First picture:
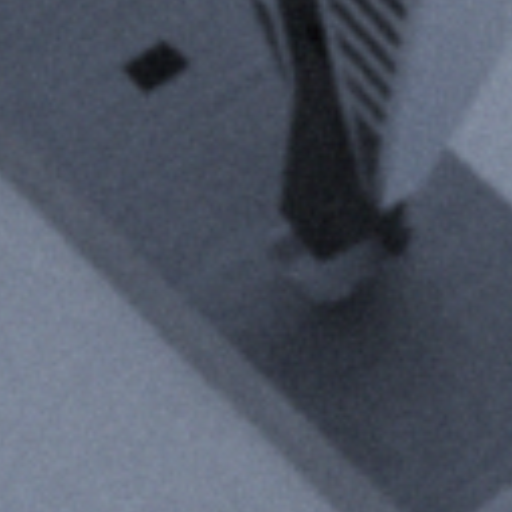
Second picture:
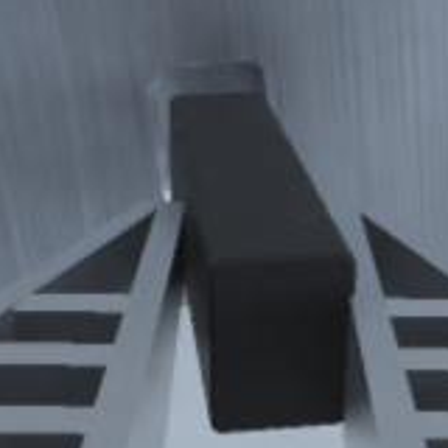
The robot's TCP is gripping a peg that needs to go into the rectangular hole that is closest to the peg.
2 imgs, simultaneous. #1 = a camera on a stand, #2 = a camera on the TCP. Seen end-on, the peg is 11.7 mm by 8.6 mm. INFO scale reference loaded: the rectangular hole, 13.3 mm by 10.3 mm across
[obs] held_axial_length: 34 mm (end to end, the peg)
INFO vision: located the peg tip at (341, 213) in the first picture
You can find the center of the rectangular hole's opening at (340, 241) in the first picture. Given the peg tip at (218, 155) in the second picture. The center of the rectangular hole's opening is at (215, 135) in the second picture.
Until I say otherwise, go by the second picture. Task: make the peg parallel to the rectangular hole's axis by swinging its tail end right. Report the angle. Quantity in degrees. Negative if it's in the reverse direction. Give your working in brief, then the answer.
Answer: Tip at (218, 155)
30 mm back along its center line: (271, 315)
If it were straight, that would be at (214, 330)
The difference has a component of 56.9 px right
At about 16.0 px/mm, that's 56.9 / 16.0 = 3.6 mm
Its tail end leans asin(3.6 / 30) = 7° that way, so its tip points left
Final answer: -7
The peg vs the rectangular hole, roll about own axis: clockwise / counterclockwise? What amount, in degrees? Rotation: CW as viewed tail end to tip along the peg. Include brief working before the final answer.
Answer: Across its tip, its midline runs from (169, 157) to (265, 153)
Matched to the rectangular hole, that would run from (169, 163) to (265, 148)
So it's rolled about 7° clockwise
Final answer: 7° clockwise
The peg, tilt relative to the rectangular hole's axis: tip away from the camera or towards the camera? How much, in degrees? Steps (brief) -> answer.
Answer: Tip at (218, 155)
30 mm back along its center line: (271, 315)
If it were straight, that would be at (214, 330)
The difference has a component of 14.9 px towards the camera
At about 13.94 px/mm, that's 14.9 / 13.94 = 1.1 mm
Its tail end leans asin(1.1 / 30) = 2° that way, so its tip points away from the camera
Final answer: 2° away
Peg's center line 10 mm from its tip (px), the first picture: (349, 163)
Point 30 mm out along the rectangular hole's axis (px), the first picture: (338, 68)
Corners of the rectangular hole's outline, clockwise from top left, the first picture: (264, 245), (356, 180), (416, 237), (324, 302)
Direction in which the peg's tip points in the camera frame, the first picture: [-0.13, 0.62, 0.77]
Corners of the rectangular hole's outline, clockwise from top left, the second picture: (151, 73), (262, 61), (277, 194), (171, 205)
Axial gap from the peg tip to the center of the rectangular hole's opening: 5.3 mm
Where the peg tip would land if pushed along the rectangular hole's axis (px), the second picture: (218, 135)
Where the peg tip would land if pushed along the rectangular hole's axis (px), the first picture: (341, 242)
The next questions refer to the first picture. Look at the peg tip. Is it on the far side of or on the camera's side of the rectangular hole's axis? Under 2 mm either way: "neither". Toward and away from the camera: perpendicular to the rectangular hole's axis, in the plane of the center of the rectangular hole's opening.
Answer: neither
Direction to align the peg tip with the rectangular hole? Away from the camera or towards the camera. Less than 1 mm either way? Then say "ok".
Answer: ok
